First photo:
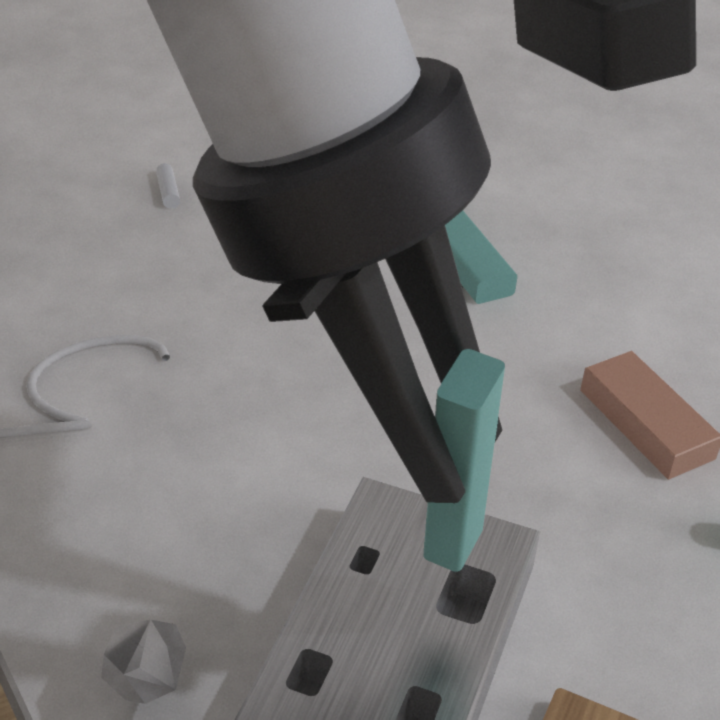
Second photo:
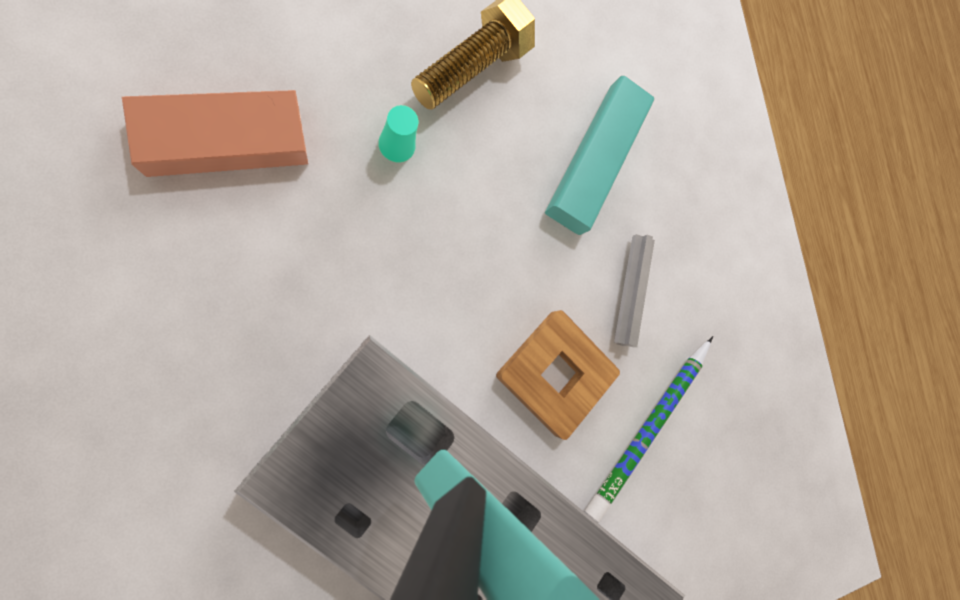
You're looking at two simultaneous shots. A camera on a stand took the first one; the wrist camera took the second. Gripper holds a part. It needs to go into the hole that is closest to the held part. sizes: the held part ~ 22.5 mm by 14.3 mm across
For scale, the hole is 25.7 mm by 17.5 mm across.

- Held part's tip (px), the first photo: (453, 541)
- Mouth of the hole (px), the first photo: (466, 593)
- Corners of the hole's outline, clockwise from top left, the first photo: (454, 560), (498, 575), (478, 626), (432, 611)
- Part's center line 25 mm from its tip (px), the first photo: (458, 496)
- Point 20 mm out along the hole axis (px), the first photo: (471, 558)
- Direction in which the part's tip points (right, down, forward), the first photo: [-0.01, 0.70, 0.72]
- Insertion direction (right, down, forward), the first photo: [-0.04, 0.75, 0.66]
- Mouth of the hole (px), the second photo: (420, 434)
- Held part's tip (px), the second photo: (450, 486)
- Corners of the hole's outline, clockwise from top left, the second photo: (410, 396), (458, 435), (431, 471), (381, 432)
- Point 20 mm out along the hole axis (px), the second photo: (428, 443)
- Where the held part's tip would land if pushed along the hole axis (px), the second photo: (431, 460)
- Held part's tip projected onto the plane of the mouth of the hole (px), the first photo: (444, 609)

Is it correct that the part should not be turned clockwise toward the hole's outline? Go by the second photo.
Yes

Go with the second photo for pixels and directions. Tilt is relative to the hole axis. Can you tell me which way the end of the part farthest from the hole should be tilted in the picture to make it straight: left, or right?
Left

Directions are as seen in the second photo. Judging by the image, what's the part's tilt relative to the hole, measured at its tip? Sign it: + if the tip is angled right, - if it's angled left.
-4°

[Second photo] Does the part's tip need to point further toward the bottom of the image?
Yes

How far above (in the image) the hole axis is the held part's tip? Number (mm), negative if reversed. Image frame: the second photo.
-11

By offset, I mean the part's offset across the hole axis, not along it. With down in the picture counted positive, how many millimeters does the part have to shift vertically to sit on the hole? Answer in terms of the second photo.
-11 mm
